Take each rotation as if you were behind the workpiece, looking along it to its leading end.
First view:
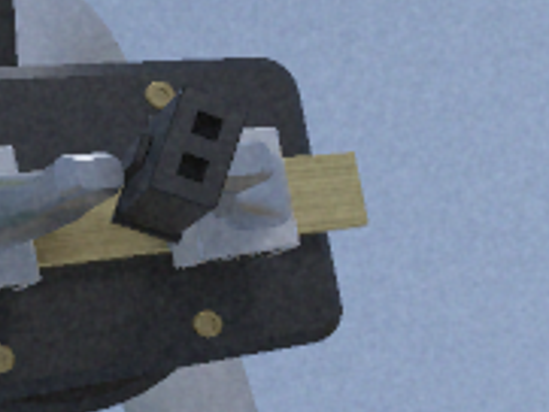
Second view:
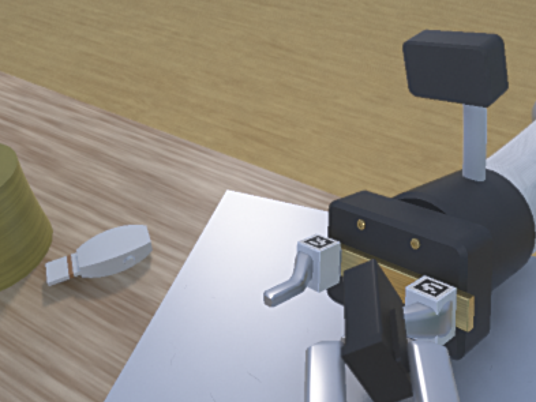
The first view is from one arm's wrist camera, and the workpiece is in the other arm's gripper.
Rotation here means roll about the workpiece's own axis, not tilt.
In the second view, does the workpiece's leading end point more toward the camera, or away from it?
away

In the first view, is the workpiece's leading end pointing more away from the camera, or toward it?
toward

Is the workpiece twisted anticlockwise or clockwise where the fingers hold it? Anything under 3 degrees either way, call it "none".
anticlockwise

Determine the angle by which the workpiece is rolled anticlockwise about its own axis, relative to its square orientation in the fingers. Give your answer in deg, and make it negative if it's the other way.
28
